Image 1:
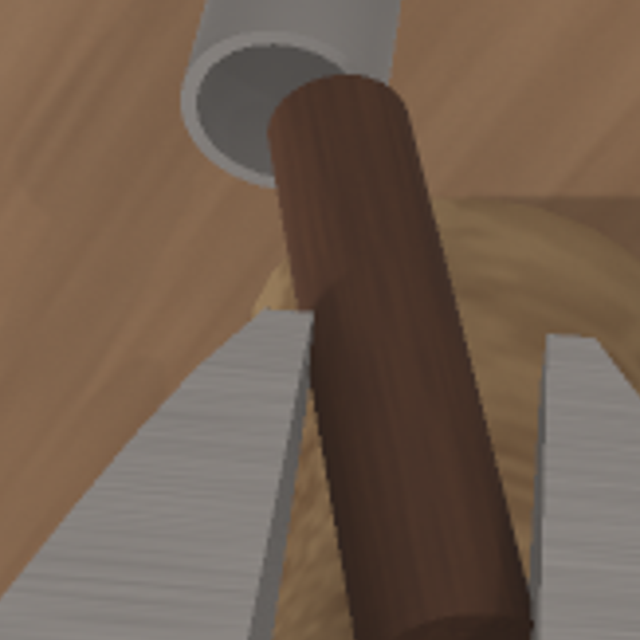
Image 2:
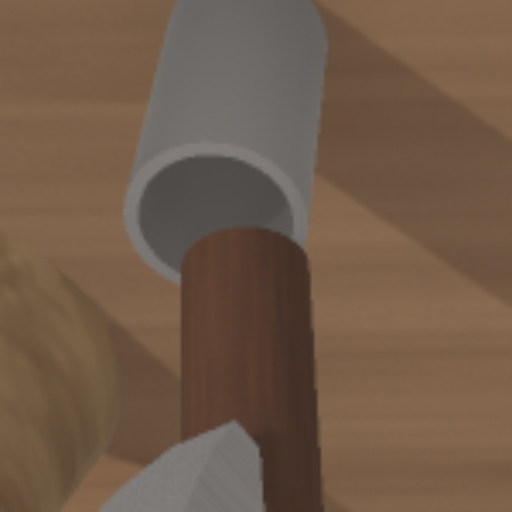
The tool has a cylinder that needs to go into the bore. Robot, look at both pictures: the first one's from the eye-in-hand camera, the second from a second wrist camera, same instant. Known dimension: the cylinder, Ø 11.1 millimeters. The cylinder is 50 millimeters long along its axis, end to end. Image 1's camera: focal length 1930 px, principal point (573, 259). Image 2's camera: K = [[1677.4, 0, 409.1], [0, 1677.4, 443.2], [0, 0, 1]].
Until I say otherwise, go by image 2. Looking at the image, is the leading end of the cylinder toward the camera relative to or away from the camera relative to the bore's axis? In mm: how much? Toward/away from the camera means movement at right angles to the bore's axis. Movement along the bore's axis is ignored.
away, 3 mm

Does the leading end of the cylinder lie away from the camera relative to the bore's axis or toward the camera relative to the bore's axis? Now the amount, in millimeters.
away, 3 mm

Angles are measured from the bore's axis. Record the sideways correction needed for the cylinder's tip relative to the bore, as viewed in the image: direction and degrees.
Right, 7.9°

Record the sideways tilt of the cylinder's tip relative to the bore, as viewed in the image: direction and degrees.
Left, 7.9°

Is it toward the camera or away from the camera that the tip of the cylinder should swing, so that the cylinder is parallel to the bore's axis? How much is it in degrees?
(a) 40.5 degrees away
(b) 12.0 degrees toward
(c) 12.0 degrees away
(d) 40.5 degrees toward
c

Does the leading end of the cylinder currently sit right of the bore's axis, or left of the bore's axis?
right

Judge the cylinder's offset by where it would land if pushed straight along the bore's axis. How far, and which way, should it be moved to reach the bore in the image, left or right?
3 mm left
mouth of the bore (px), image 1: (281, 113)
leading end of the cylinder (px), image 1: (339, 129)
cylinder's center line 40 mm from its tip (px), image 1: (426, 540)
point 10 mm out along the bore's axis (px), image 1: (264, 196)
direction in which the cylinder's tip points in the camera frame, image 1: [-0.22, -0.70, 0.68]
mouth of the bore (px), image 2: (216, 221)
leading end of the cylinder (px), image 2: (245, 269)
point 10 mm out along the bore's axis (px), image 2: (203, 292)
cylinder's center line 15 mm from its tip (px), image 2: (249, 410)
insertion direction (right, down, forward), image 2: [0.02, -0.68, 0.74]
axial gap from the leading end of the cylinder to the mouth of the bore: 2 mm
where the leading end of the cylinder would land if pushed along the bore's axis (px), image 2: (247, 259)
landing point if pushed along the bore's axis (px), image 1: (341, 117)
